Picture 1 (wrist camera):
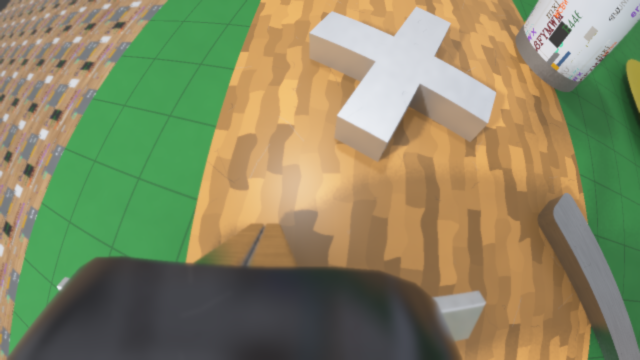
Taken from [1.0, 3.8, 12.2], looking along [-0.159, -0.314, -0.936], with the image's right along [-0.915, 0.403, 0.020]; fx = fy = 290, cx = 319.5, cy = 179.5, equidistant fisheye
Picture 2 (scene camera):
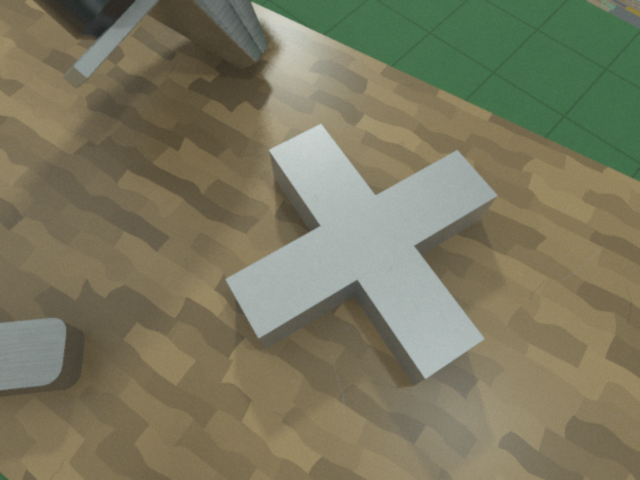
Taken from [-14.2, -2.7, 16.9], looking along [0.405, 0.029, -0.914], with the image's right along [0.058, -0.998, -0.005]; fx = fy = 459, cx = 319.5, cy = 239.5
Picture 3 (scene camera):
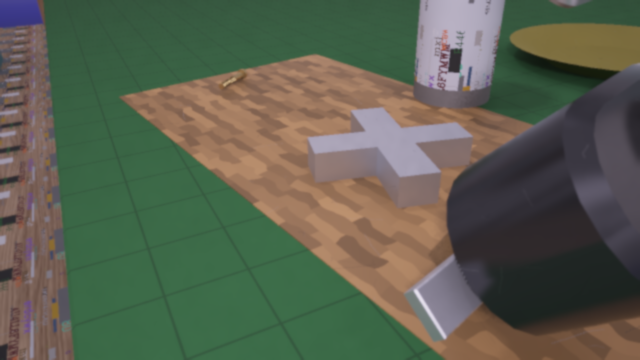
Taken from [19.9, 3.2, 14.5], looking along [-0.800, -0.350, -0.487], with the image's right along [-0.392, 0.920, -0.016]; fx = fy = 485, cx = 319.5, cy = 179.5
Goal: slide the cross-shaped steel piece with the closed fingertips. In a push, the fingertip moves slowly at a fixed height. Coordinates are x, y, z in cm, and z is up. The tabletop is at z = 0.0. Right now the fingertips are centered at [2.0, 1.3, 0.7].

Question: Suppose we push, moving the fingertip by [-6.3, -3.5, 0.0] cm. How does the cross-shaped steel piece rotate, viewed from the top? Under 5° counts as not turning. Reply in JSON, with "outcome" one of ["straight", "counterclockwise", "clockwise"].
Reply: {"outcome": "straight"}

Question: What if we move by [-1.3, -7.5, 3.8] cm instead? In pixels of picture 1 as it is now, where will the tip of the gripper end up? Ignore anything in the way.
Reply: [225, 32]
